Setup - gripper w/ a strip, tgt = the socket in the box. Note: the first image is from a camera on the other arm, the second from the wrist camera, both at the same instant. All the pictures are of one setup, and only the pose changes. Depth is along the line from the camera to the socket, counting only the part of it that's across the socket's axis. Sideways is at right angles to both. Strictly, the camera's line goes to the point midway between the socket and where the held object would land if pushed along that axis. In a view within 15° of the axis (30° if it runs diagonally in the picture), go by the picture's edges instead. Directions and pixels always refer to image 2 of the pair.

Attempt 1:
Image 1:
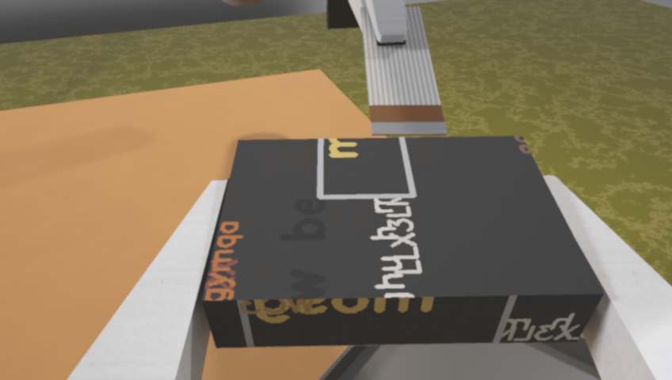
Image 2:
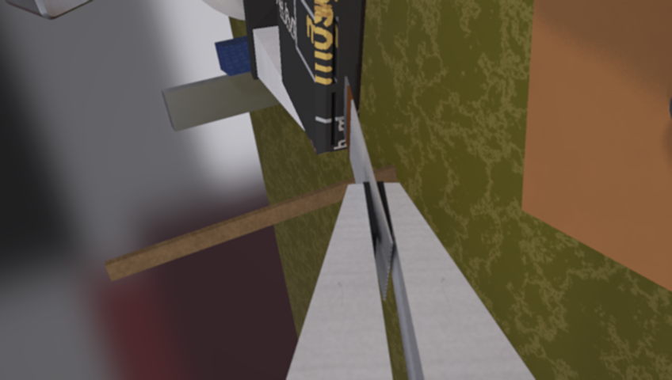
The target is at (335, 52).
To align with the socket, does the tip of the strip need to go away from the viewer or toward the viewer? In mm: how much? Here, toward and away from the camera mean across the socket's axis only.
11.1 mm toward
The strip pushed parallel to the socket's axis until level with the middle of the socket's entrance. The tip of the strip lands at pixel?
(337, 92)
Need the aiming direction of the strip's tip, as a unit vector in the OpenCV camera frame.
[-0.14, -0.70, 0.70]

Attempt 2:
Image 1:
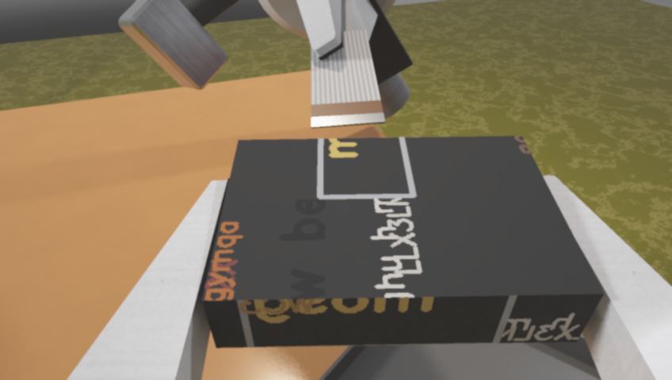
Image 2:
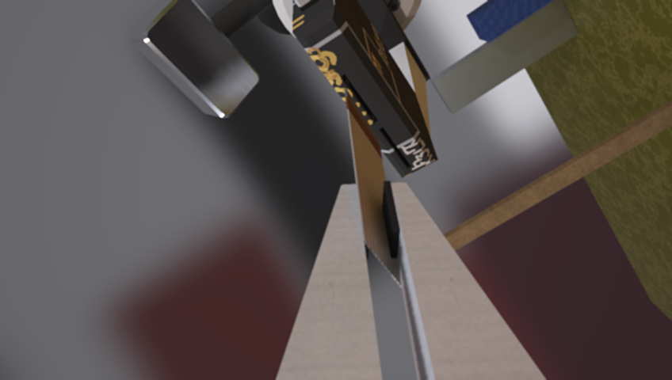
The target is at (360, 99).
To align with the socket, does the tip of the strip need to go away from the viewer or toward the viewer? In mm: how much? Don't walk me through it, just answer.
2.1 mm away
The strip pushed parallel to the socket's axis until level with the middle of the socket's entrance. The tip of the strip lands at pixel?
(358, 93)
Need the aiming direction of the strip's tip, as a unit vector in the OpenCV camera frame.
[-0.05, -0.65, 0.76]
